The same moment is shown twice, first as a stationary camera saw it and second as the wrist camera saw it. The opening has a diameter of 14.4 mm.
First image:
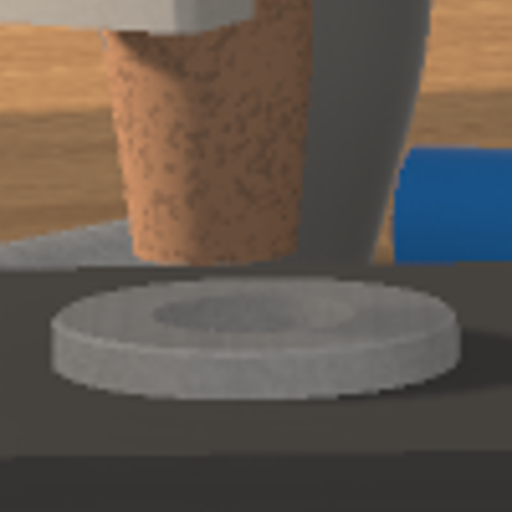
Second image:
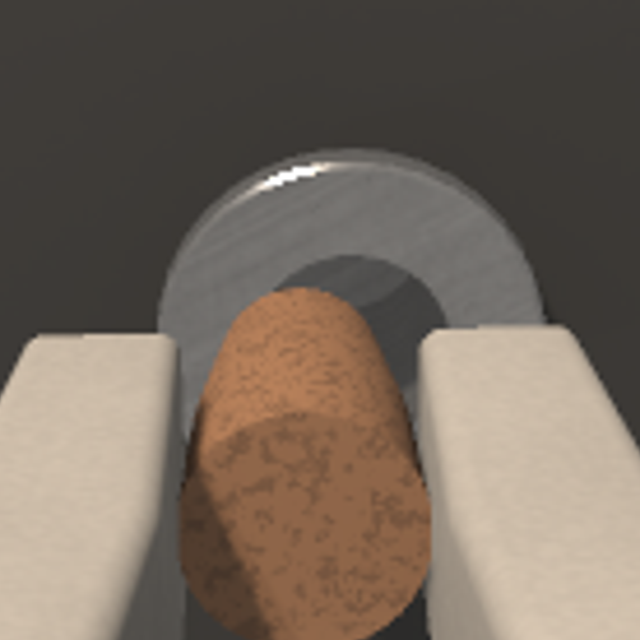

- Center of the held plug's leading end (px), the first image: (215, 251)
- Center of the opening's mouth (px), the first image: (254, 313)
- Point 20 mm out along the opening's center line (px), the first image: (250, 23)
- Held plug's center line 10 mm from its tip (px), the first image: (210, 105)
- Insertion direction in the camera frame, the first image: [0.02, 0.96, 0.28]
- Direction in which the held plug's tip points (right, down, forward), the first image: [0.03, 0.96, 0.27]
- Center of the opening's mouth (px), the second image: (351, 350)
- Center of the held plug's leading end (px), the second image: (300, 363)
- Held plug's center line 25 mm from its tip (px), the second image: (304, 520)
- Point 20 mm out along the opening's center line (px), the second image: (362, 470)
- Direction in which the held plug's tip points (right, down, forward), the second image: [0.01, -0.24, 0.97]
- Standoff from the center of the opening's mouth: 4.8 mm
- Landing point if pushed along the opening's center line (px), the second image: (299, 337)
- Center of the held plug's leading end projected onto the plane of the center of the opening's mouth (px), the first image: (216, 321)

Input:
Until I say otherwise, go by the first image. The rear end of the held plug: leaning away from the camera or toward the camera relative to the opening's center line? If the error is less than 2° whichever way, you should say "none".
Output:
none

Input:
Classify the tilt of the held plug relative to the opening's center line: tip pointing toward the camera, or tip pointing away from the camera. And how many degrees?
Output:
Toward, 0.4°

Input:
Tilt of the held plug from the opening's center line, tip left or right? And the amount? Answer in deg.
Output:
Right, 1.0°

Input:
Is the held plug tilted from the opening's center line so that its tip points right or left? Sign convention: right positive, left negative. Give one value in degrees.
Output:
1.0

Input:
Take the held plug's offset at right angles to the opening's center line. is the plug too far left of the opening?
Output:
yes

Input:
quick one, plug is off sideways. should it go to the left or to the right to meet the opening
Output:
to the right

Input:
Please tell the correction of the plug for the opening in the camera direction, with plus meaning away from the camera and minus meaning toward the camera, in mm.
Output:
+2.8 mm

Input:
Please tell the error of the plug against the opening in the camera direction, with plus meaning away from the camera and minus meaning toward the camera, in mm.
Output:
-2.8 mm
